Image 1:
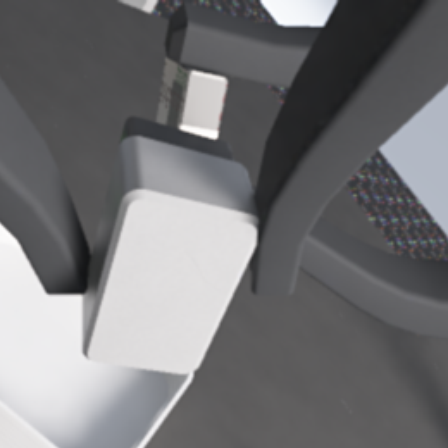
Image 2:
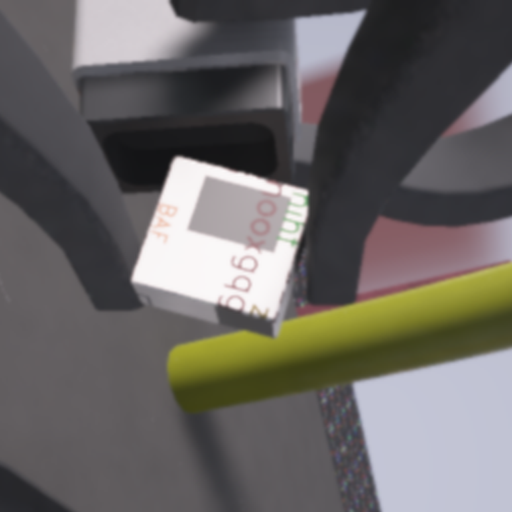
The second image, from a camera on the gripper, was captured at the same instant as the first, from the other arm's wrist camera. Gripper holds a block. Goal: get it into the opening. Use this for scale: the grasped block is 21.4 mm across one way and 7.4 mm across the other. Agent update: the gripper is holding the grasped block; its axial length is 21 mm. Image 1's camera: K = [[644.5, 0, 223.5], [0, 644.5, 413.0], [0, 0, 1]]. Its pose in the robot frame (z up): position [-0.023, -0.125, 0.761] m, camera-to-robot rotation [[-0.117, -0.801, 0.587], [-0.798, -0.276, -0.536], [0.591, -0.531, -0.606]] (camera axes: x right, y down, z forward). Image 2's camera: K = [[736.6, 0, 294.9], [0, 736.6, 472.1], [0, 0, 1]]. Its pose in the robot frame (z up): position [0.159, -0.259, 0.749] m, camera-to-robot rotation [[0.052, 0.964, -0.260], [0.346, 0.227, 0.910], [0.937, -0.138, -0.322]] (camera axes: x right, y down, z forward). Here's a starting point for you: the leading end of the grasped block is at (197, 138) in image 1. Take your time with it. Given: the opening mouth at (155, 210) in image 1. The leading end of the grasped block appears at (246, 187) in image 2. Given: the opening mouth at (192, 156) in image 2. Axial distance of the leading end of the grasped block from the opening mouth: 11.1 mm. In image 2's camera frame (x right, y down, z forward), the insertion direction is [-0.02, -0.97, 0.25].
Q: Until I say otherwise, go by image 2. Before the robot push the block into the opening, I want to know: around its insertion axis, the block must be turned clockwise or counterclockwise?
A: Counterclockwise
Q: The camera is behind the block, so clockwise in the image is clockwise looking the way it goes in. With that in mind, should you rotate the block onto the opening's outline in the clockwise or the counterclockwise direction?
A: Rotate it in the counterclockwise direction.
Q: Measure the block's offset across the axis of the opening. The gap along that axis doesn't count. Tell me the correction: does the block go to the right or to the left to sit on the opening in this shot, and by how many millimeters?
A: To the left, 8 millimeters
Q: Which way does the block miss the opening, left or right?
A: right
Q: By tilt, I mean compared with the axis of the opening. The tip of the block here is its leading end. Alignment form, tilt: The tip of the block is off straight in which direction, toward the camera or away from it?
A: The tip is off straight by 5° toward the camera.
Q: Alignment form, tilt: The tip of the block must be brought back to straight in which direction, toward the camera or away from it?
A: The tip must be brought back 5° away from the camera.
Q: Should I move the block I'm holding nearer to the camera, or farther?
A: I should move it farther.
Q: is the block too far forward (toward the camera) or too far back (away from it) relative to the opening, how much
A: too far forward, 8 mm
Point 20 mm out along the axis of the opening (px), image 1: (148, 150)
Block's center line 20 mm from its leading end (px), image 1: (175, 116)
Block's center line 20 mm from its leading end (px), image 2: (206, 307)
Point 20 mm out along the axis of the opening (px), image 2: (191, 266)
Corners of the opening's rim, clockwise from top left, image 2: (95, 133), (272, 120), (280, 176), (121, 187)
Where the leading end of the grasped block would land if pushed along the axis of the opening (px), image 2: (245, 125)
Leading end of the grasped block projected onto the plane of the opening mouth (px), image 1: (204, 172)
